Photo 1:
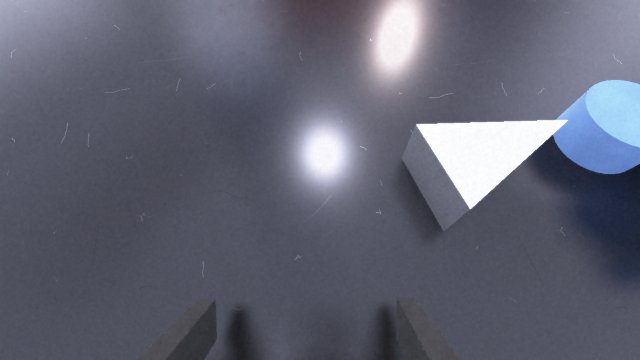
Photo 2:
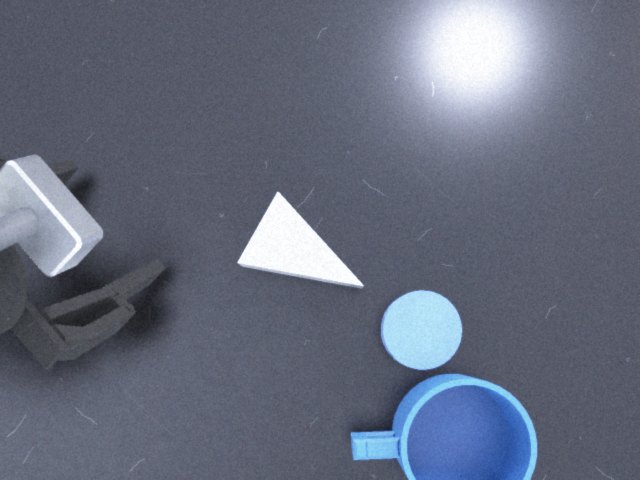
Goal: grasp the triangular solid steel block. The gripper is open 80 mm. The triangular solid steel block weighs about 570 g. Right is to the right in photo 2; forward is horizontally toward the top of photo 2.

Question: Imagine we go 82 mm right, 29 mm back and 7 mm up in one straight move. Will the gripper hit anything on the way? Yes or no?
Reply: No
